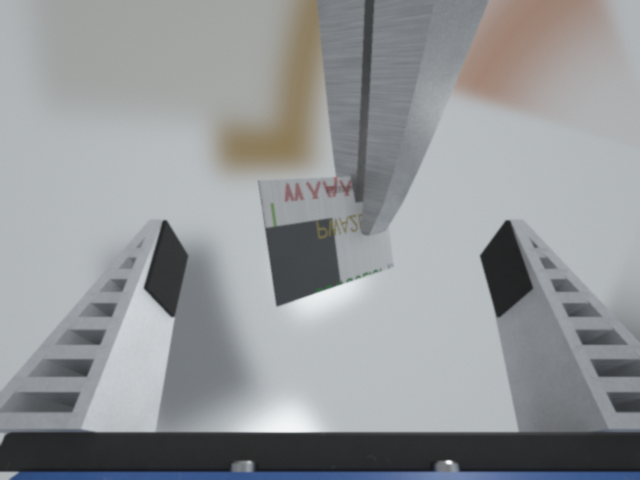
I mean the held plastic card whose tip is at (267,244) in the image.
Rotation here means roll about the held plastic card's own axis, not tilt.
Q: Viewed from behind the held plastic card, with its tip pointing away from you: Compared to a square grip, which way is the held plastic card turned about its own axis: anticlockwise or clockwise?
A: clockwise

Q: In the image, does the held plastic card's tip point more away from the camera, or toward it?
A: toward
